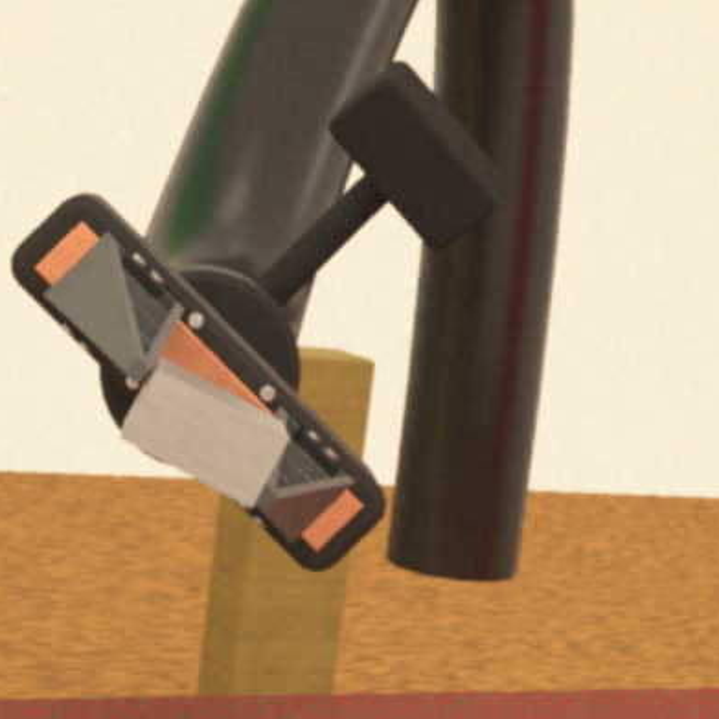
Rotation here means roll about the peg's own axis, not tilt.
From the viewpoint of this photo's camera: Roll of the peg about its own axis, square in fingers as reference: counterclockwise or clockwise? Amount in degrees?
counterclockwise, 17.1°
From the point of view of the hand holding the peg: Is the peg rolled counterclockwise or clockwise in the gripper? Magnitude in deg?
clockwise, 17.1°
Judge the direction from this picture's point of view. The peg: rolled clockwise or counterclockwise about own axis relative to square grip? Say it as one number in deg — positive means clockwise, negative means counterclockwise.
-17.1
